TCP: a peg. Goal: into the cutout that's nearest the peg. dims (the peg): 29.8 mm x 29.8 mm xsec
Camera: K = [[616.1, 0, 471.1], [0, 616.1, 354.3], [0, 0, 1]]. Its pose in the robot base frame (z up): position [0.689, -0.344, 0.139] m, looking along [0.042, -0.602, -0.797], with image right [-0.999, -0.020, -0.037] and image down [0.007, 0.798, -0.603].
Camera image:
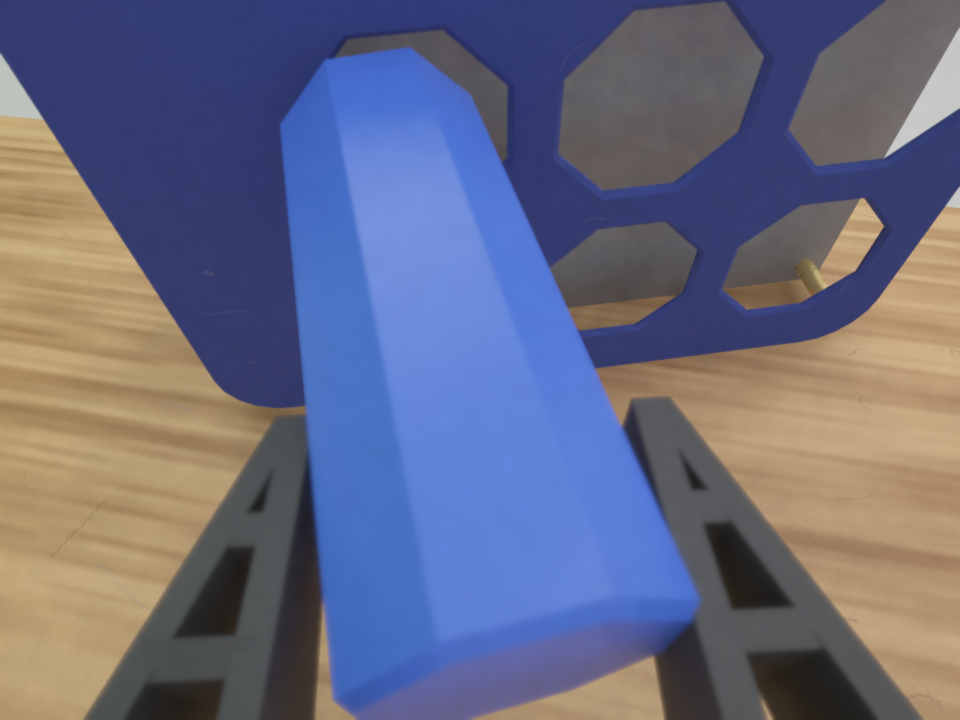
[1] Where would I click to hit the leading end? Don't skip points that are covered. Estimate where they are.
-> (381, 140)
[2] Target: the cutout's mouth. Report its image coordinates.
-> (409, 139)
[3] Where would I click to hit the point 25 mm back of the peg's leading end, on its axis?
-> (408, 240)
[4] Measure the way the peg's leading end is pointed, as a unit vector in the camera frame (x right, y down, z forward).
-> [-0.24, -0.77, 0.60]
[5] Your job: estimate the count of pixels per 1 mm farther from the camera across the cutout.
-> 5.2
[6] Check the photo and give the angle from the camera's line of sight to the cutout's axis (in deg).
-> 33
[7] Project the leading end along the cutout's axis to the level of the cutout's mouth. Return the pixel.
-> (380, 128)
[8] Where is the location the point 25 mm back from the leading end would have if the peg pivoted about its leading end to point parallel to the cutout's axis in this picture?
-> (389, 243)
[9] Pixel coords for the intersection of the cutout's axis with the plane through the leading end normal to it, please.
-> (410, 150)
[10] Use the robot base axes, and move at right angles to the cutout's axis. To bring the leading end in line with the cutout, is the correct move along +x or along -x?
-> -x
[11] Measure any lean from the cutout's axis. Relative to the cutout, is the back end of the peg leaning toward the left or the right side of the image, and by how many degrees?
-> Toward the right side, 6 degrees
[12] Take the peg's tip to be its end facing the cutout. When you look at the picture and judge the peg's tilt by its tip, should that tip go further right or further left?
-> The tip should go further right.
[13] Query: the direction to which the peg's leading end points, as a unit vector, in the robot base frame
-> [0.26, -0.97, 0.00]
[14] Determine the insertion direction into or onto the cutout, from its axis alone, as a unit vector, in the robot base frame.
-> [0.15, -0.99, 0.00]
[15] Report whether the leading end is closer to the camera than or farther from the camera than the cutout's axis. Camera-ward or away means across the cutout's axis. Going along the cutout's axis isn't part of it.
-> closer
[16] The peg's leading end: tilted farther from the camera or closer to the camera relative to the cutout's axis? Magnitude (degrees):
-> 1 deg farther
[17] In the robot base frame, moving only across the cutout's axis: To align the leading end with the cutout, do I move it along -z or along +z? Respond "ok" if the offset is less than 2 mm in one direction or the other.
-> -z
